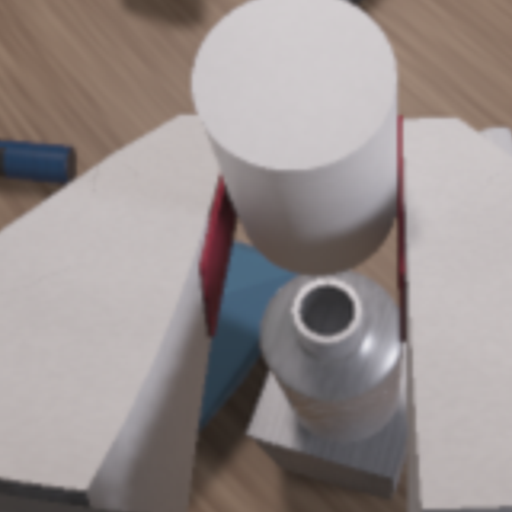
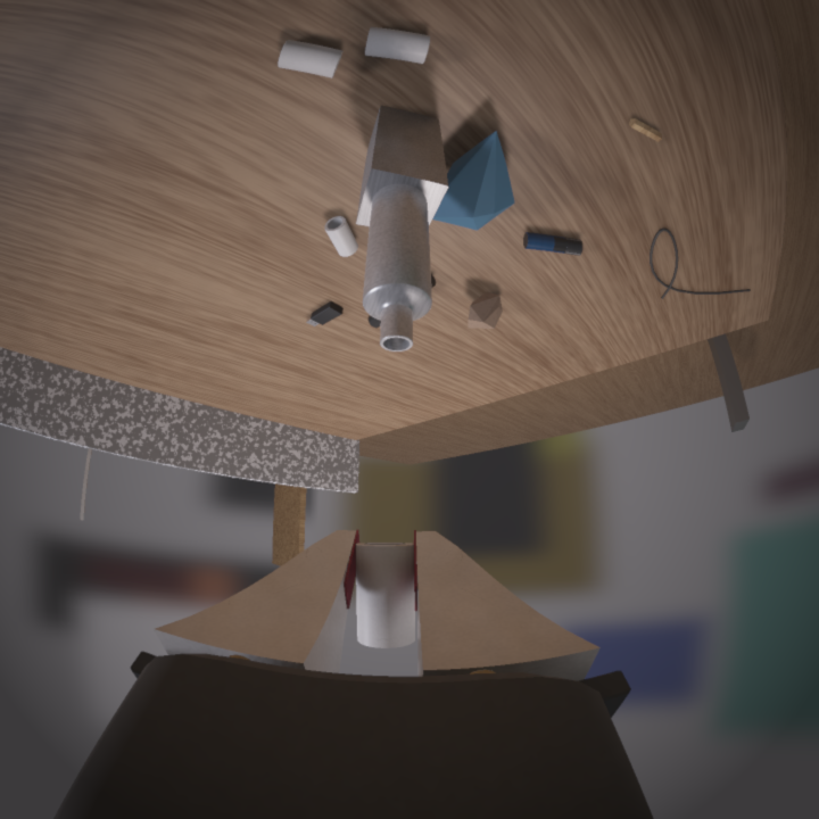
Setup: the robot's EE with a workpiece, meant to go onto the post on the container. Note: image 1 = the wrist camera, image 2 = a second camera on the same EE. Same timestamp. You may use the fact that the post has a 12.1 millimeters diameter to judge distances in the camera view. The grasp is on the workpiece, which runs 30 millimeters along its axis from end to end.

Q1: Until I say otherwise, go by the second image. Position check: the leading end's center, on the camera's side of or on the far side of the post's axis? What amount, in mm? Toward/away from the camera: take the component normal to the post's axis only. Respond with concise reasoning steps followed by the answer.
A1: The second image: leading end at (384, 543), post at (396, 344)
The first image: leading end at (318, 203), post at (327, 310)
Let g be the gap along the axis, d the offset away from the second image's camera, and s the offset to the right in the second image
s ≈ -2.9 mm
In the second image it looks 57.8 mm out along the axis: 0.88 g + 0.48 d + 0.01 s = 57.8
In the first image it looks 11.9 mm out along the axis: 0.26 g + 0.93 d + 0.25 s = 11.9
Solving: g = 68.8 mm, d = -5.7 mm
Answer: 5.7 mm to the camera's side
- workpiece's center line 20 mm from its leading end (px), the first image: (303, 127)
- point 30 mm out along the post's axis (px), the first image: (317, 259)
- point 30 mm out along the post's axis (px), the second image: (395, 423)
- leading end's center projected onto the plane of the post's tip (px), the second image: (388, 335)
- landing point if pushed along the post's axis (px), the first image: (341, 343)
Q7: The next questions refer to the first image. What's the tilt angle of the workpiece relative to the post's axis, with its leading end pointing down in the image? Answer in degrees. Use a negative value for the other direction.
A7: 0
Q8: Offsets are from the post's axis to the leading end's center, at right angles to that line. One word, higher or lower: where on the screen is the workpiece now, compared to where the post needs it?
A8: lower
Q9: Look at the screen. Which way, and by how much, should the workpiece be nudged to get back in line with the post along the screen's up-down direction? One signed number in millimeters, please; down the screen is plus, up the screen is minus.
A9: -6.1 mm
